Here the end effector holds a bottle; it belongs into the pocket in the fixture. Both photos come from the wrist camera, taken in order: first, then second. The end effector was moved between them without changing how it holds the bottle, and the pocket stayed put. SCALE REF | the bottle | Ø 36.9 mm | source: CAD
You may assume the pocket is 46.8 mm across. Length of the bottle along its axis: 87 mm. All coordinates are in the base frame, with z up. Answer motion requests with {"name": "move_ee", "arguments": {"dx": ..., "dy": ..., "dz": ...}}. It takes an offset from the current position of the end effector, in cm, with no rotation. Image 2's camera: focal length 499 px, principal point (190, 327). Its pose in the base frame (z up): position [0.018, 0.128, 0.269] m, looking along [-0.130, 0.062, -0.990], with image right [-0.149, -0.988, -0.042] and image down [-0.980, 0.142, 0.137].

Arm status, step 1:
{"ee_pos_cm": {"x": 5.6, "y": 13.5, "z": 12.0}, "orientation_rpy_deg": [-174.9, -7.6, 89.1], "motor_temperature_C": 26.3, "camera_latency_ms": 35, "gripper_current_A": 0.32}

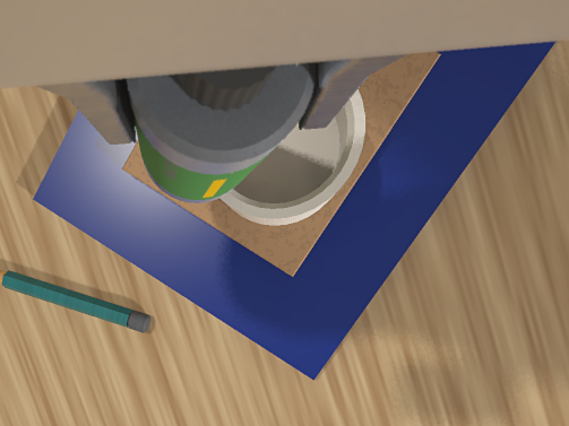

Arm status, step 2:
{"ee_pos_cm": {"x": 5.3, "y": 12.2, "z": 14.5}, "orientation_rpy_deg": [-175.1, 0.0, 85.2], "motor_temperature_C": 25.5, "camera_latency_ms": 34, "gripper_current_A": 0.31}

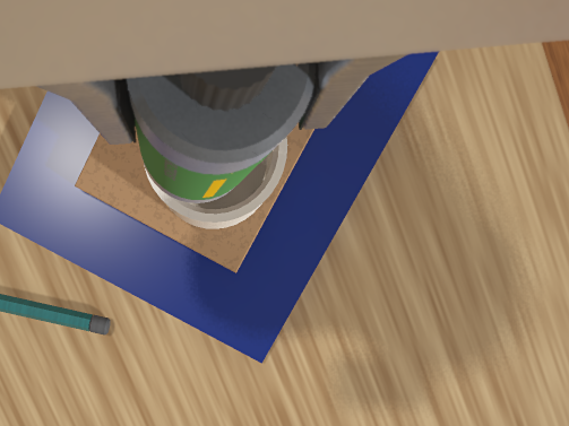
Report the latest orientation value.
[-175.1, 0.0, 85.2]

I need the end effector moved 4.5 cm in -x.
{"name": "move_ee", "arguments": {"dx": -4.5, "dy": 0.0, "dz": 0.0}}
